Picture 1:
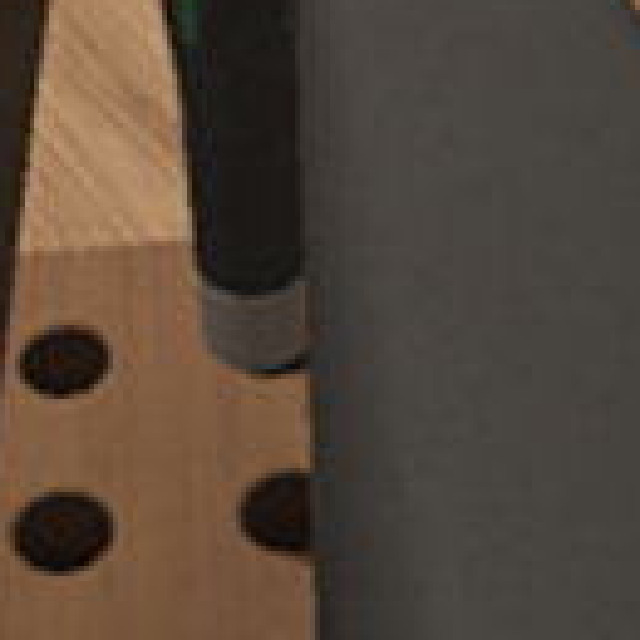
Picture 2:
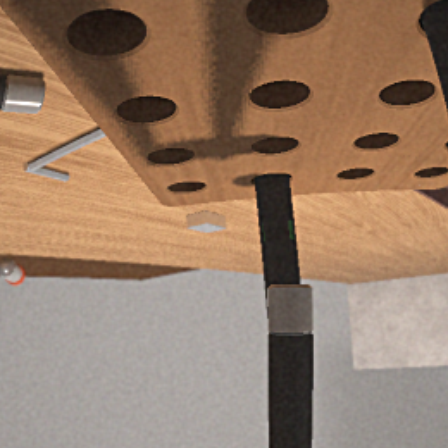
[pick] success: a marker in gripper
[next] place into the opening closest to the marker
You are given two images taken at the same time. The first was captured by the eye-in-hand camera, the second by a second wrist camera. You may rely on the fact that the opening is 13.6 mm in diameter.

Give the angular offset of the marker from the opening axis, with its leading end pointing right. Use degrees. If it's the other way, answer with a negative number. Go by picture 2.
5

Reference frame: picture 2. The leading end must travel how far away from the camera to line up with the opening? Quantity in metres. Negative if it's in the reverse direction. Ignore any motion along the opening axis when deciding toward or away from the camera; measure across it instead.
0.0005

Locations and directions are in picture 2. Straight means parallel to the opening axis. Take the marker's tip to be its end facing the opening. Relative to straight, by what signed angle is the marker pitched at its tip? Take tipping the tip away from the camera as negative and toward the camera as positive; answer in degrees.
+3°

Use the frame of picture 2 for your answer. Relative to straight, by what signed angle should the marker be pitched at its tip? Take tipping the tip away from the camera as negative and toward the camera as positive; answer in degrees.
-3°
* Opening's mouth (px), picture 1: (291, 509)
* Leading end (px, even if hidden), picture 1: (256, 336)
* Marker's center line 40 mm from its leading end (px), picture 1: (239, 72)
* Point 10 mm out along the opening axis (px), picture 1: (283, 470)
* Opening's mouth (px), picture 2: (275, 147)
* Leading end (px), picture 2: (290, 284)
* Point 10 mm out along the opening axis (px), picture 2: (279, 179)
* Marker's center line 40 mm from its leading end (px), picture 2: (290, 428)
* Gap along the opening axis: 0.0398 m
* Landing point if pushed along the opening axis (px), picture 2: (275, 146)
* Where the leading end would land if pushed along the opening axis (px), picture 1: (291, 512)
